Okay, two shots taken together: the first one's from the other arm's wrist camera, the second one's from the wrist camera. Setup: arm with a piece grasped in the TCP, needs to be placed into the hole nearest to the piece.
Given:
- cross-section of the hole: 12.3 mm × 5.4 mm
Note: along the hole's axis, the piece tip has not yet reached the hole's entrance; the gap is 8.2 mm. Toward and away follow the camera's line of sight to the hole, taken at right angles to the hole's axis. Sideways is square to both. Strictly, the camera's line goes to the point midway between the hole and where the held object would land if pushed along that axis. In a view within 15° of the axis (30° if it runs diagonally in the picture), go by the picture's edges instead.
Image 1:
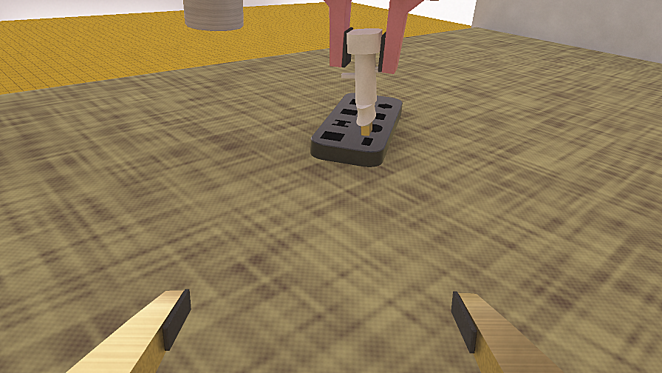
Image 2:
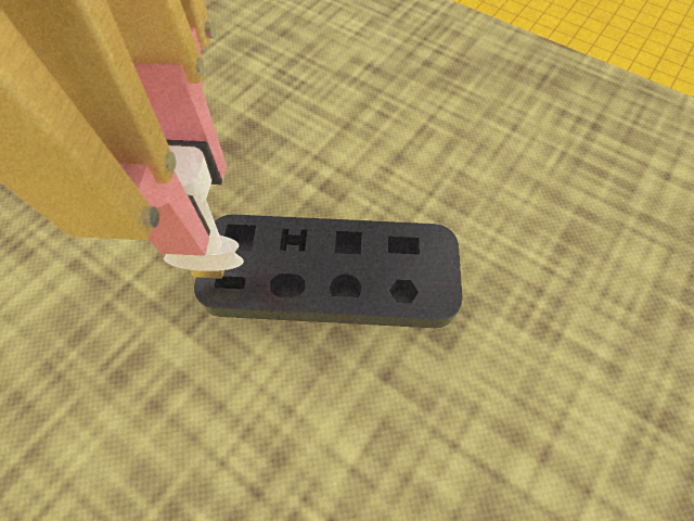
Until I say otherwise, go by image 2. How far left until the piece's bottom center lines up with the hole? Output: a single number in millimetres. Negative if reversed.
-5

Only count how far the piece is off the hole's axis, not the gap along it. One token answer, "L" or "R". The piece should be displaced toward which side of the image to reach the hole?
R

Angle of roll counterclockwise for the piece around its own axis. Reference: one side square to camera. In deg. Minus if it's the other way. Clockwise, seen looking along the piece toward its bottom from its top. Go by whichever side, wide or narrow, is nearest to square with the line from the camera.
-30.8

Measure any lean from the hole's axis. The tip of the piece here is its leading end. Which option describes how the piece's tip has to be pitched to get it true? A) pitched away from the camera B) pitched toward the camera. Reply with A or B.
A

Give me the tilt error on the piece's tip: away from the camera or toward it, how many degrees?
Toward the camera, 5.1°

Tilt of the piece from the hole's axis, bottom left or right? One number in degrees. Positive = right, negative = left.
-4.7

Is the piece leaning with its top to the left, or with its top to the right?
Top to the right

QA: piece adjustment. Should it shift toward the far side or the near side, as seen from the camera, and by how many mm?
Near side, 4 mm

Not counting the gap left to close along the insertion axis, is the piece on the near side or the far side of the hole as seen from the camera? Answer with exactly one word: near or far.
far
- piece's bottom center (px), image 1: (366, 132)
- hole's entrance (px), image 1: (367, 141)
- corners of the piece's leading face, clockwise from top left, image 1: (364, 129), (372, 129), (369, 135), (361, 135)
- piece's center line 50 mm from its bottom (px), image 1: (365, 42)
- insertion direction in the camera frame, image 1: [-0.06, 0.88, 0.47]
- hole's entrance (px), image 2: (230, 282)
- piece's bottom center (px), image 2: (209, 272)
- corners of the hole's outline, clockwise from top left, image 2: (216, 275), (246, 277), (244, 289), (213, 287)
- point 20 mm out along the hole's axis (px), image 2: (217, 258)
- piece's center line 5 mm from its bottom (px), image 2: (206, 265)
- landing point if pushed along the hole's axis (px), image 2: (214, 281)
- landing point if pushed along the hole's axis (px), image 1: (365, 145)
